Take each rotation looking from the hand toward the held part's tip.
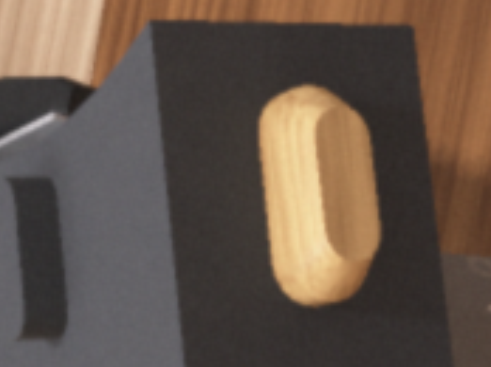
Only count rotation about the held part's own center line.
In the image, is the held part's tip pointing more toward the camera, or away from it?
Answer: Toward
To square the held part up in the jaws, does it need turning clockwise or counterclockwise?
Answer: Counterclockwise
